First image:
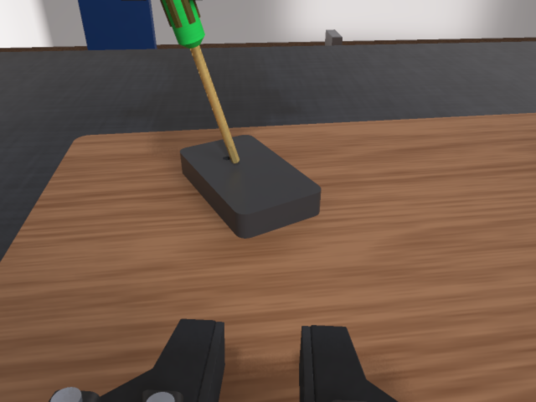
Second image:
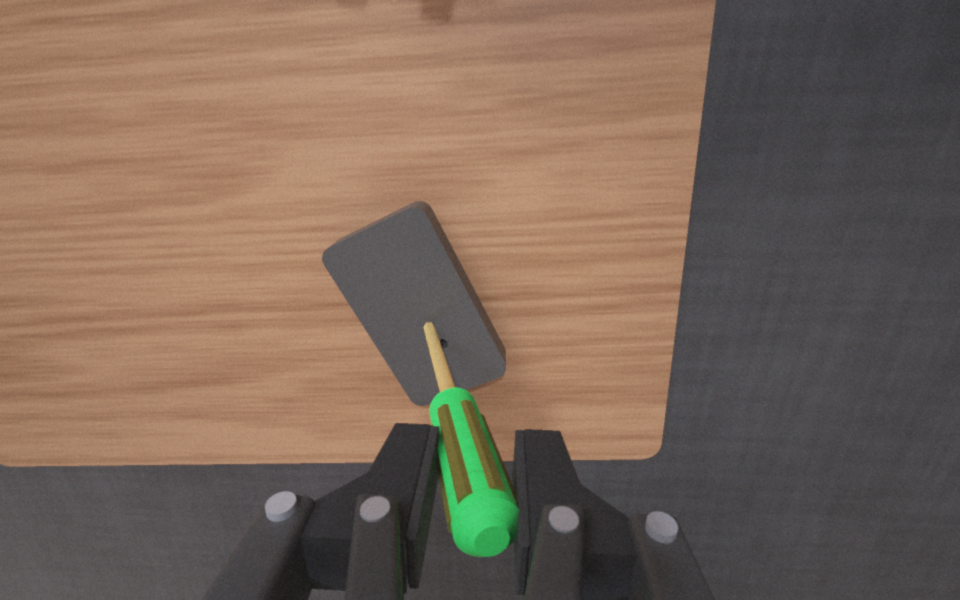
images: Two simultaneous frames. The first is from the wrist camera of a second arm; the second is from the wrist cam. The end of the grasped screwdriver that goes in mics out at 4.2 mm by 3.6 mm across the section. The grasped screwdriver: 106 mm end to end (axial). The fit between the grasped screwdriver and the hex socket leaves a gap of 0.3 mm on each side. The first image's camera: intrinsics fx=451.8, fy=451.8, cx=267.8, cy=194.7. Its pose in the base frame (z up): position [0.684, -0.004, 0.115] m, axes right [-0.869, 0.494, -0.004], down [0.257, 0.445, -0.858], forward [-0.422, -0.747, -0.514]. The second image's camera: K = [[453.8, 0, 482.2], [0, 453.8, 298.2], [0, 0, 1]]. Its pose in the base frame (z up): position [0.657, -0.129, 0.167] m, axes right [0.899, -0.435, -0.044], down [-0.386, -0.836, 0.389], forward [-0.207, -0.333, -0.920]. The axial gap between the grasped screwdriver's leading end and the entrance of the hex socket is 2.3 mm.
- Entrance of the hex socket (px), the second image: [442, 343]
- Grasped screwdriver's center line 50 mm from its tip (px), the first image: [202, 67]

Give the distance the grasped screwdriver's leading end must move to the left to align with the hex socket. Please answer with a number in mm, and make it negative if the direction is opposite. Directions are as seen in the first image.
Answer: 4.2
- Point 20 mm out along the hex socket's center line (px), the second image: [435, 371]
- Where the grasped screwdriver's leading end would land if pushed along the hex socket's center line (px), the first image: [236, 165]
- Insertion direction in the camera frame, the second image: [0.04, -0.39, 0.92]
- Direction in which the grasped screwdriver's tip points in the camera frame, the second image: [-0.21, -0.27, 0.94]
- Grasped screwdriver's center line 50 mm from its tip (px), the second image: [446, 385]
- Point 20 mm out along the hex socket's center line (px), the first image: [225, 121]
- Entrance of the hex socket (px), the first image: [227, 158]
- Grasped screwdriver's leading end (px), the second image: [429, 326]
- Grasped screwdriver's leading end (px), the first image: [235, 161]

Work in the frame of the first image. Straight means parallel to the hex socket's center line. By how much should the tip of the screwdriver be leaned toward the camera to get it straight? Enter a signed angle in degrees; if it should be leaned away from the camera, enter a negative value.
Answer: 7°

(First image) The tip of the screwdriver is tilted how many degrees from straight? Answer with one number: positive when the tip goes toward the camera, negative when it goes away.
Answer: -7°

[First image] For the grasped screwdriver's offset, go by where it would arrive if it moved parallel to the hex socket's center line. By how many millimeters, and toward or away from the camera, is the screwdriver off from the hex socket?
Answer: 8.6 mm toward the camera.

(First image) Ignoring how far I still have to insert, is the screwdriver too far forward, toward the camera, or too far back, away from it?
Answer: It's too far forward.
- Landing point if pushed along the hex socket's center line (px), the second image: [429, 324]

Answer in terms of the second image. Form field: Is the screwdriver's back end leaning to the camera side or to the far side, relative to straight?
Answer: The back end leans 11° to the camera side.

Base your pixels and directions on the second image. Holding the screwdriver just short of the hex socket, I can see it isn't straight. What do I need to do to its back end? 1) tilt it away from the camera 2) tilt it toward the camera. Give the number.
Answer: 1
